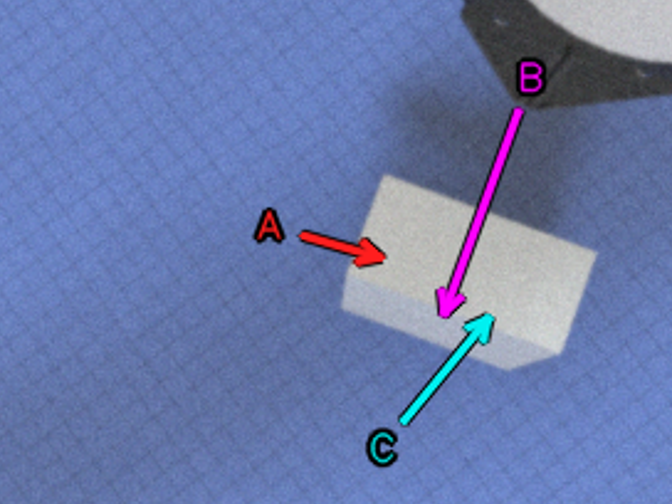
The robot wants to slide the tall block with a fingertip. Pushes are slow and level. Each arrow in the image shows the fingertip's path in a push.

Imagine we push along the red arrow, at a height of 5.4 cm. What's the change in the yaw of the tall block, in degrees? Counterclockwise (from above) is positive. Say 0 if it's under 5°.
0

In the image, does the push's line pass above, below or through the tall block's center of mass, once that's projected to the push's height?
Through it

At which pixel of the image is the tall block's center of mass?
(453, 283)

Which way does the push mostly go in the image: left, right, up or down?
right

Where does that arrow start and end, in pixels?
From (303, 235) to (379, 257)
